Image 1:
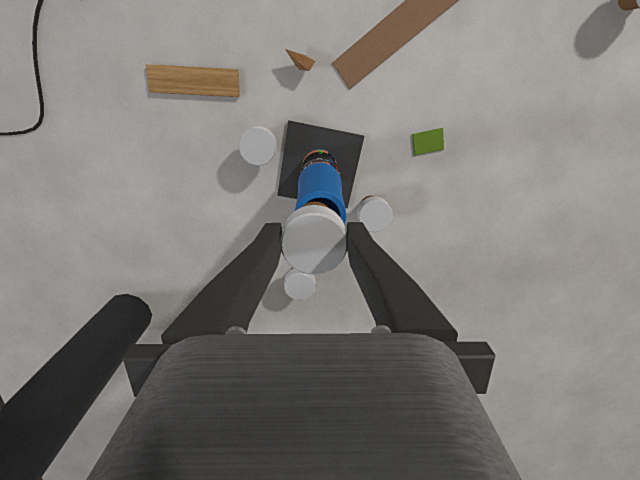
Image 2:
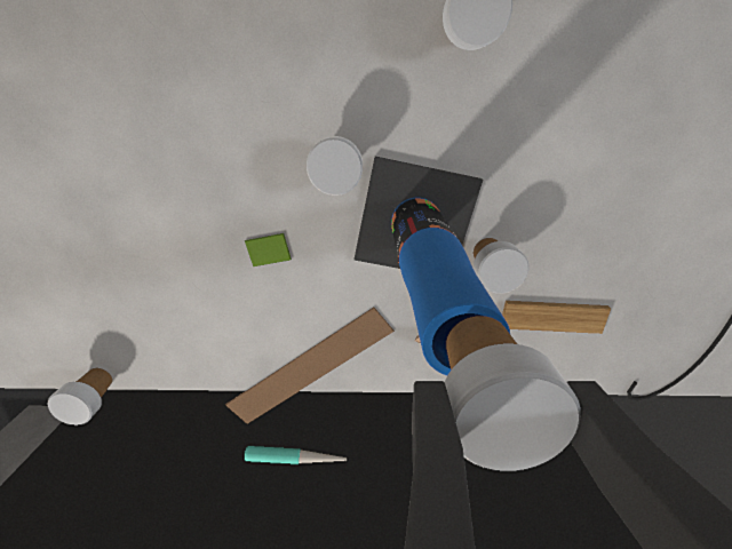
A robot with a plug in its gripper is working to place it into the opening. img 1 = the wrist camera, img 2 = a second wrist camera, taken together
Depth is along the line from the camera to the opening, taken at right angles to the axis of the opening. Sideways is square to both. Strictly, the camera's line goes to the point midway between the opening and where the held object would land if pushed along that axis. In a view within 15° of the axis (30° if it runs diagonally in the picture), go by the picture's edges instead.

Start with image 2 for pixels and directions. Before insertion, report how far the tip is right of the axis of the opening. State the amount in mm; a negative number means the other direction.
3.4
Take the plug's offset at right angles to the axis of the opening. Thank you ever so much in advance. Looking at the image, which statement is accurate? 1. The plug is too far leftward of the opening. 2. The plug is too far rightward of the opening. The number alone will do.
2
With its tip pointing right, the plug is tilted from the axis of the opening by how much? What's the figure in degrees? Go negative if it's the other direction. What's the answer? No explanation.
0.1
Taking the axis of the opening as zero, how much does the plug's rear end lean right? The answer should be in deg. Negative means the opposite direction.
-0.1
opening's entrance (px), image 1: [320, 216]
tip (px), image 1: [314, 219]
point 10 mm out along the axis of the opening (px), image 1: [320, 222]
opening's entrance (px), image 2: [466, 343]
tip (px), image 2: [477, 342]
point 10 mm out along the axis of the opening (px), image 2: [473, 361]
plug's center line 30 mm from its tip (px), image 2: [506, 406]
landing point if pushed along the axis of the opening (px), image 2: [476, 340]
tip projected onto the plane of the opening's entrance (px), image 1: [314, 218]
